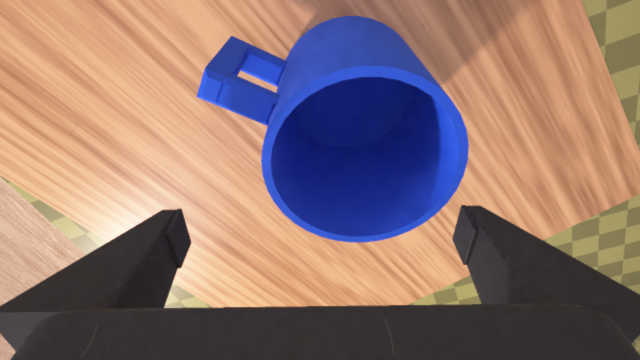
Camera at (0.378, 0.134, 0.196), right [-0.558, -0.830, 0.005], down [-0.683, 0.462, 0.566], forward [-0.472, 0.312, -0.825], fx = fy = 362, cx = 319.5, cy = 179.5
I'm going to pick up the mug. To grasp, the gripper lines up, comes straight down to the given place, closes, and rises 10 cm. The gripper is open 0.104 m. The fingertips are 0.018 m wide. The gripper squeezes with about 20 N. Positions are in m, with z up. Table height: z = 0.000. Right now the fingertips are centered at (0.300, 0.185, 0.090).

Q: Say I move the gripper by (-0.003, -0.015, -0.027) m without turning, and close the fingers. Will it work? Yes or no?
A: Yes
